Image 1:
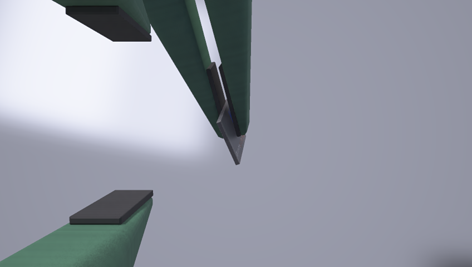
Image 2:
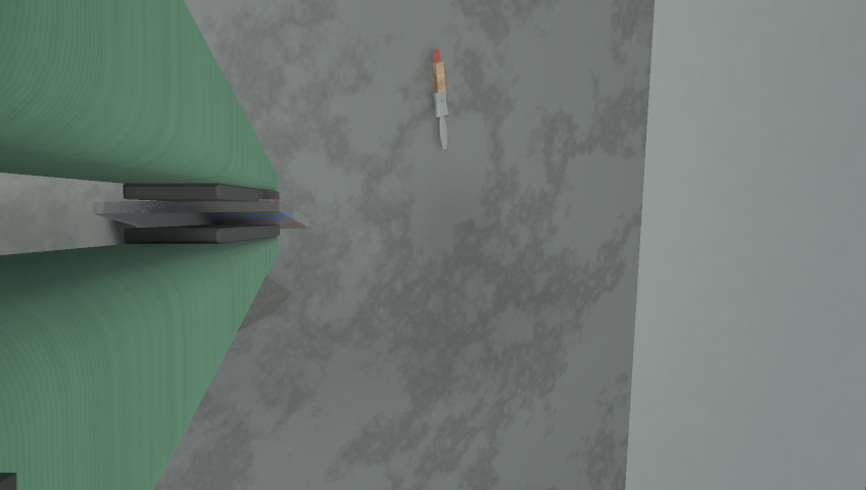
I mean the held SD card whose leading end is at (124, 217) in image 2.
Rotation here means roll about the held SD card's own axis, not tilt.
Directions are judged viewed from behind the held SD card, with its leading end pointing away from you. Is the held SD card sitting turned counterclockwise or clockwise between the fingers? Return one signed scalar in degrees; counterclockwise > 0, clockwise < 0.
-8
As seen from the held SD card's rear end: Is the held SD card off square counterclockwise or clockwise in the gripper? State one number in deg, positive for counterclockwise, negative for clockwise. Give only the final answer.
-8
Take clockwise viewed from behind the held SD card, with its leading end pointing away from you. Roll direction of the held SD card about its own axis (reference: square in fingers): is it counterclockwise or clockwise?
clockwise
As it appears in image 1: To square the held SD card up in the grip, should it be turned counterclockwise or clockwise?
clockwise
